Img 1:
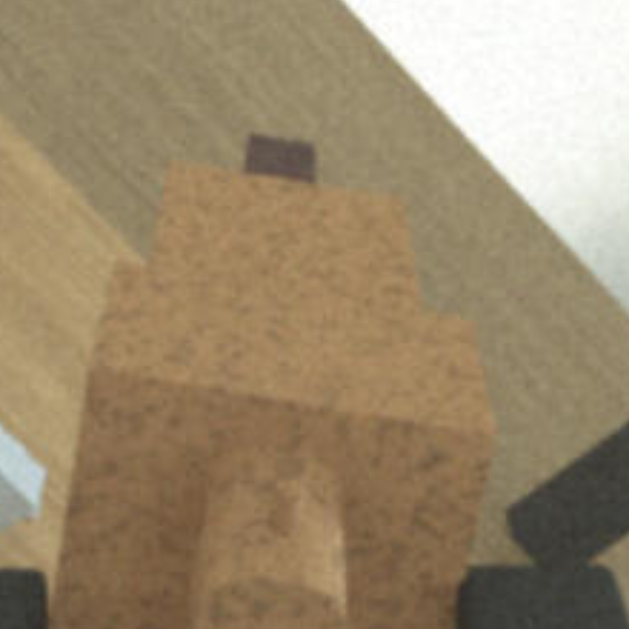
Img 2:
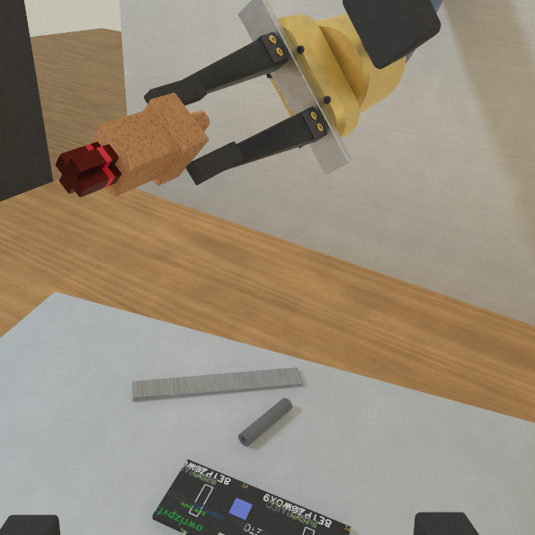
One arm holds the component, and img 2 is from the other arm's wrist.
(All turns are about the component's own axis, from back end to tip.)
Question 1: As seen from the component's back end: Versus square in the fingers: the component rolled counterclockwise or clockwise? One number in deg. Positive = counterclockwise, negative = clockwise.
-10
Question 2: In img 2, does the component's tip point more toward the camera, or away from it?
toward
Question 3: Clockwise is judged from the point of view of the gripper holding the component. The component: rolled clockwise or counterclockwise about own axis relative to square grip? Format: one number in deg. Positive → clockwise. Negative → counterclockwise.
+10
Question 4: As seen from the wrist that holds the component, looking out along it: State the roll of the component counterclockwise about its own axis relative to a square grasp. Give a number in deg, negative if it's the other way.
-10
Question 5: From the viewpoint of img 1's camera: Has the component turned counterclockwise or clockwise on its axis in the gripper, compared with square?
clockwise
